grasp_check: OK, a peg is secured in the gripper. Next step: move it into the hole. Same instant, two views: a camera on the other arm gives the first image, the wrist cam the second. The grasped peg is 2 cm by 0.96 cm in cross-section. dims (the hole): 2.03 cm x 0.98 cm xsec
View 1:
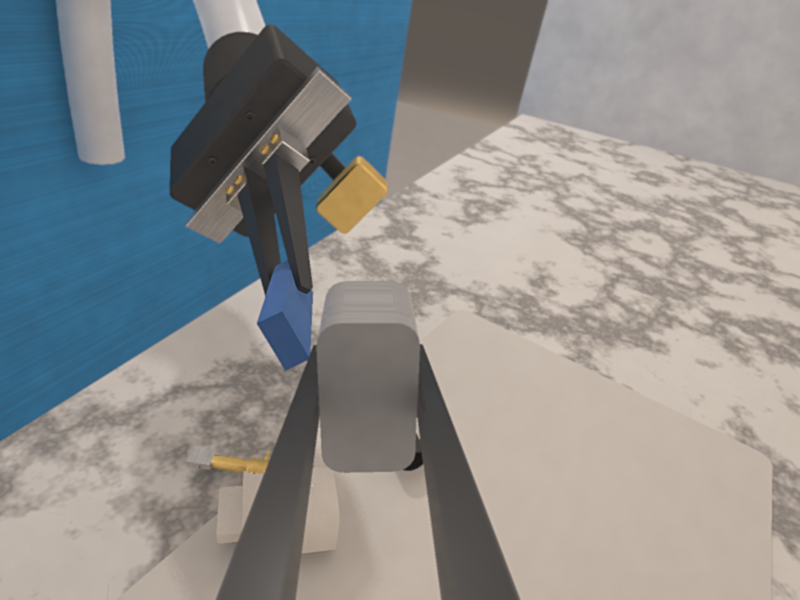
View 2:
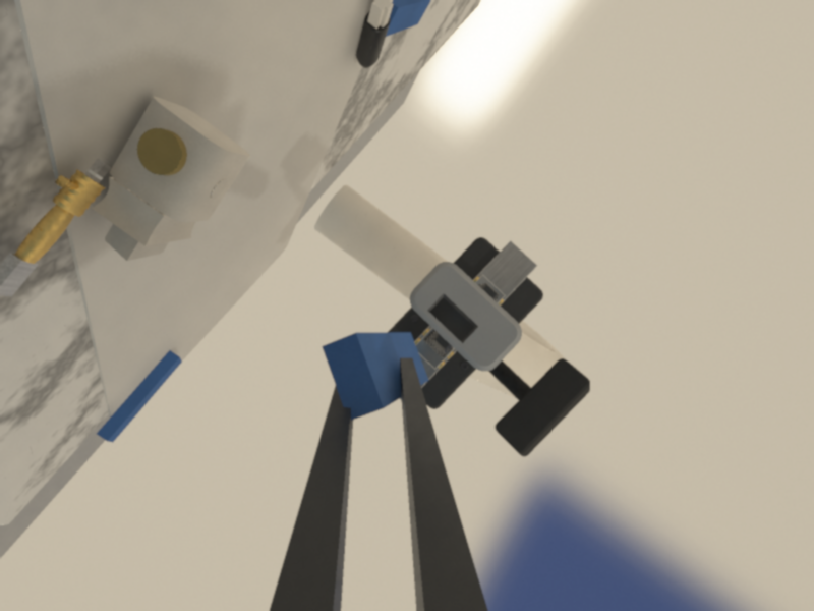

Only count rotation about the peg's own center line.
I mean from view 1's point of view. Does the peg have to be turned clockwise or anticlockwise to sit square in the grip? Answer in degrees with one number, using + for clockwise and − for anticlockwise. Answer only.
-21
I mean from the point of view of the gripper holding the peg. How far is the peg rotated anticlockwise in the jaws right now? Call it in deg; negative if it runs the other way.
21
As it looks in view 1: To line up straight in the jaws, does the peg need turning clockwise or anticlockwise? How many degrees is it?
Anticlockwise, 21°
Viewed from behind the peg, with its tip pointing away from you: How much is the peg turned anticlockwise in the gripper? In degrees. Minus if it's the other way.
21
